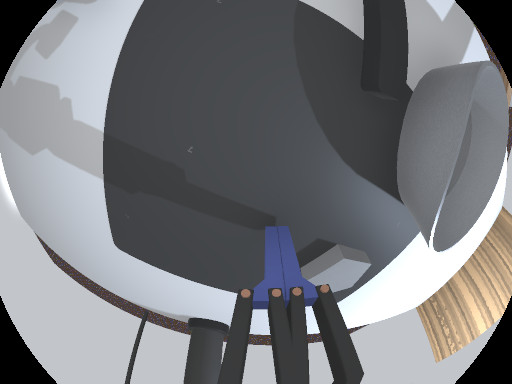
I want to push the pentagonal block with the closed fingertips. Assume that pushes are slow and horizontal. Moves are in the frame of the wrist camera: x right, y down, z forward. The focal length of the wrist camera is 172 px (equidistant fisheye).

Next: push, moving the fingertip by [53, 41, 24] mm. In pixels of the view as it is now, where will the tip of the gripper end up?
[325, 264]

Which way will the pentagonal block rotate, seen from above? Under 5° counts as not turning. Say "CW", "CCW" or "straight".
straight

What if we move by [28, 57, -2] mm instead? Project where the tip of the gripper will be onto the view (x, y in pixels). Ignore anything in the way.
[306, 295]

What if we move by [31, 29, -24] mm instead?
[324, 279]

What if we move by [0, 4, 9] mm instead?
[274, 234]
